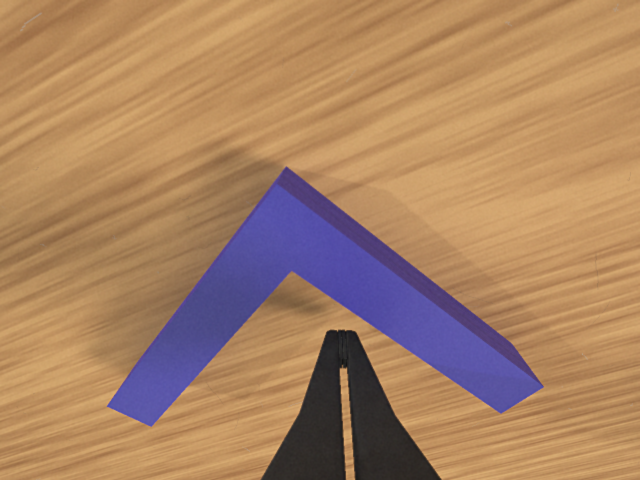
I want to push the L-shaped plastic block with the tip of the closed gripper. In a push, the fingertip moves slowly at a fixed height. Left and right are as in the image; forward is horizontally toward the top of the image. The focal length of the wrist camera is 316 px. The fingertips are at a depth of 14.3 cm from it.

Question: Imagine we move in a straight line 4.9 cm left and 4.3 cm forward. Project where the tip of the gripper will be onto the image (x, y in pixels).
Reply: [221, 248]

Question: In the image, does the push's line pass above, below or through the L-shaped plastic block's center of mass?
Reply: Through it

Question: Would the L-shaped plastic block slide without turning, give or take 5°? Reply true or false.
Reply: true

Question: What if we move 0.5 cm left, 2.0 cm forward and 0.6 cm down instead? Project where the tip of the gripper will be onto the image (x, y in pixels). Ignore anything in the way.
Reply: [330, 288]
